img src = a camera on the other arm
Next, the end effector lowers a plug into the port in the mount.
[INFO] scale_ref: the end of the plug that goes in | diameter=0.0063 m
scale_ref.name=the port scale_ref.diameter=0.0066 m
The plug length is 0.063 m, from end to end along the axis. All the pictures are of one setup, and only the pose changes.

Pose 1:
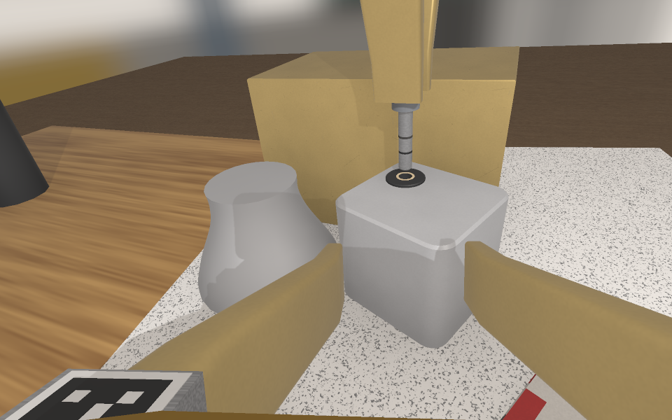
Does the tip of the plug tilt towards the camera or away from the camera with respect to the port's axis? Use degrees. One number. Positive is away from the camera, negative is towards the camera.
2
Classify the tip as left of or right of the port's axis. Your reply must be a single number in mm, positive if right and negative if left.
-0.1
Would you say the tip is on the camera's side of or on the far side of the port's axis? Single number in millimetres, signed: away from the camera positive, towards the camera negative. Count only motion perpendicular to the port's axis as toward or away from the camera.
0.1
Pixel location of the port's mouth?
(405, 176)

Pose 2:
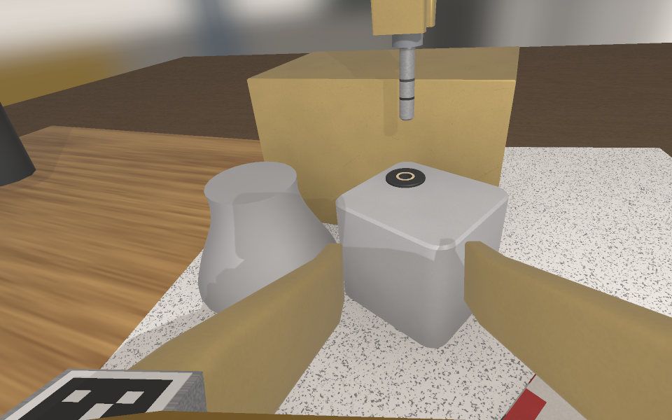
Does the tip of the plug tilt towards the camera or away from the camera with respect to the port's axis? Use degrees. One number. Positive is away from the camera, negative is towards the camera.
-1
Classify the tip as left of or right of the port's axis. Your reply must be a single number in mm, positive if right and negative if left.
0.3
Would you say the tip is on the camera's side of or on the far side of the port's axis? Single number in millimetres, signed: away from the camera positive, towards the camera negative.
-1.9
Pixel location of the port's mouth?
(405, 176)

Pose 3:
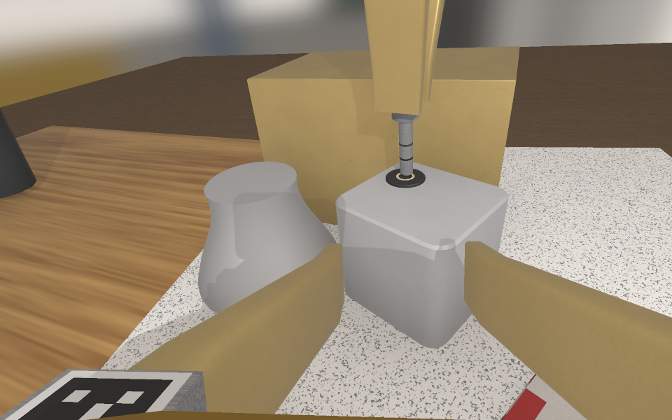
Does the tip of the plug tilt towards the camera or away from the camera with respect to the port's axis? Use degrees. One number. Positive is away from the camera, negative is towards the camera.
6
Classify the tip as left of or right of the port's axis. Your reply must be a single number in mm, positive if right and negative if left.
0.6
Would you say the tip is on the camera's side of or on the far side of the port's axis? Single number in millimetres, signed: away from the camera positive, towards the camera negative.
2.2
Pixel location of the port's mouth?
(405, 176)

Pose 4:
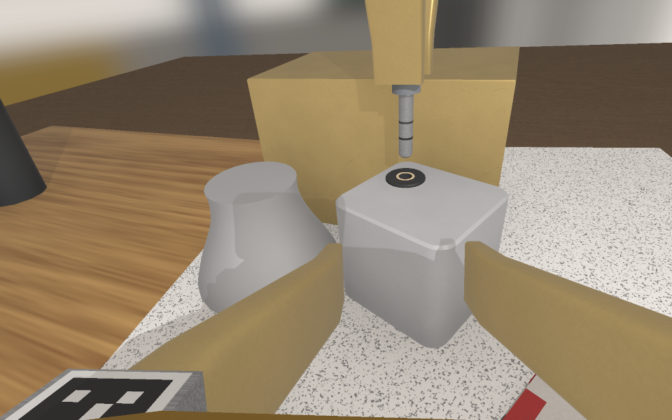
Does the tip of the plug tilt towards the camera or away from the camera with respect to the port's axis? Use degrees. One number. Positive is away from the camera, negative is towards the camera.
0
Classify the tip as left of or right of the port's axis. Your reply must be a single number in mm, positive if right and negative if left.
0.0
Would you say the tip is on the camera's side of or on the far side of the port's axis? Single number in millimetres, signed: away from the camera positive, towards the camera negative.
0.0
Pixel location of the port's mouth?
(405, 176)

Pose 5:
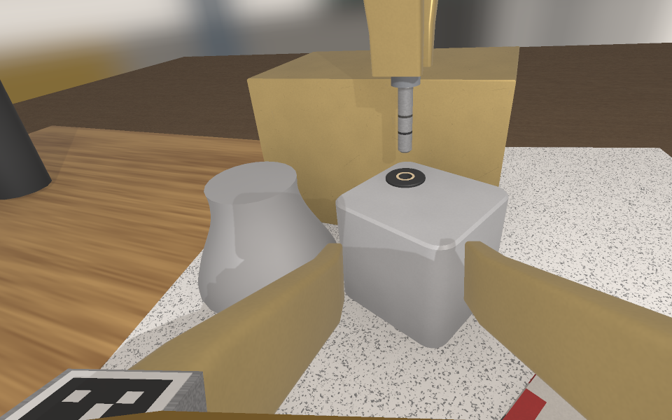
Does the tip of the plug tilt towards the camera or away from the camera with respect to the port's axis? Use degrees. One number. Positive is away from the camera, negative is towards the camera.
0
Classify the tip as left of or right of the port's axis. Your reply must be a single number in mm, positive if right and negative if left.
-0.3
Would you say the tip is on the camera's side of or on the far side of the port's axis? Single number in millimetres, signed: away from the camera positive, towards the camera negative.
-3.1
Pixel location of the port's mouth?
(405, 176)

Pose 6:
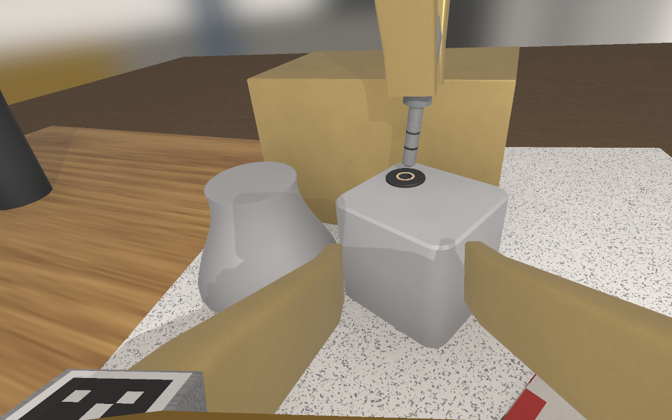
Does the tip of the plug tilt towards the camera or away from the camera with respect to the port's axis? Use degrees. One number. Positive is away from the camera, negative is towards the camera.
2
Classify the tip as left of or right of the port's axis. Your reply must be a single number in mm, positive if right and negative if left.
1.5
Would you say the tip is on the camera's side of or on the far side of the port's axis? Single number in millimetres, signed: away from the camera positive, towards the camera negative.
-0.3
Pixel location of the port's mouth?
(405, 176)
